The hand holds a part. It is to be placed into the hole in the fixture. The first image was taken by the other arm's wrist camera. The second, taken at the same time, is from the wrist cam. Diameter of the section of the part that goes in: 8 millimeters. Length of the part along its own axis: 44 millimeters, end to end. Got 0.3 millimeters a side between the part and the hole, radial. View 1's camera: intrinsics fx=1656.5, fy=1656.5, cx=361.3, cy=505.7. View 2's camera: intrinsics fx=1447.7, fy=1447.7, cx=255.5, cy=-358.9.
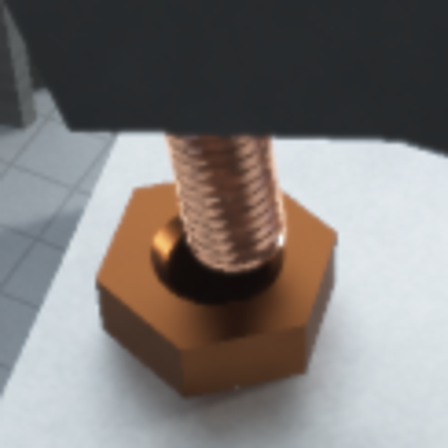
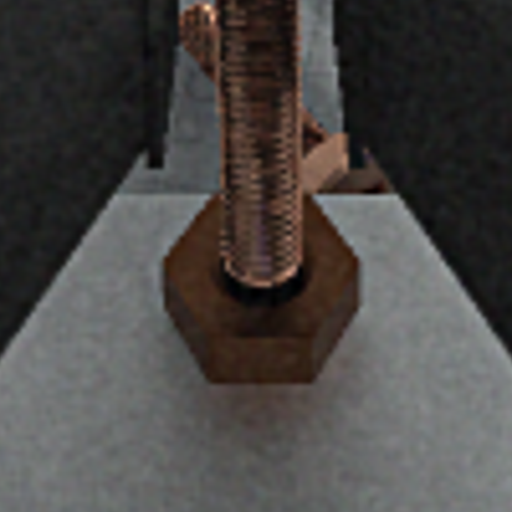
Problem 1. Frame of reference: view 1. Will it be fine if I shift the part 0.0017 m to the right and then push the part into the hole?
Not yet. That move goes the wrong way. Swing the part's tail end 7 degrees to the right, pivoting on its bottom. Move the part 0.0017 m to the left. Then guide it straight in.

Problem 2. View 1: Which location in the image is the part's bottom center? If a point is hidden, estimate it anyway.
(237, 236)

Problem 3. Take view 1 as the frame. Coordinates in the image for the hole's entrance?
(217, 254)

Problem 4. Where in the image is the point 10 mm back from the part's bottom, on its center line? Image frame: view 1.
(220, 146)

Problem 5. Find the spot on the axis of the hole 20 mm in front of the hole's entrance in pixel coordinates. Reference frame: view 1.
(210, 69)

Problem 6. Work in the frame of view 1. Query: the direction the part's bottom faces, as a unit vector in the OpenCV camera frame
[0.07, 0.55, 0.83]

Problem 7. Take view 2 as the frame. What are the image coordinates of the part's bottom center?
(262, 258)

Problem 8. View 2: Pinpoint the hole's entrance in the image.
(261, 261)

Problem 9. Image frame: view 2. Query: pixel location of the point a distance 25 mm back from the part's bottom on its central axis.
(258, 47)

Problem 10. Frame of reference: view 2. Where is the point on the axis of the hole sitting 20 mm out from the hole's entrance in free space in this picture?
(260, 115)

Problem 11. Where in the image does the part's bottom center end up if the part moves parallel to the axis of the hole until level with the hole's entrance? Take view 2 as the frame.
(262, 275)

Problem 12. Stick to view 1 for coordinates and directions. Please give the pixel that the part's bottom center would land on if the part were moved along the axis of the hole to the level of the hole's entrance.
(238, 257)
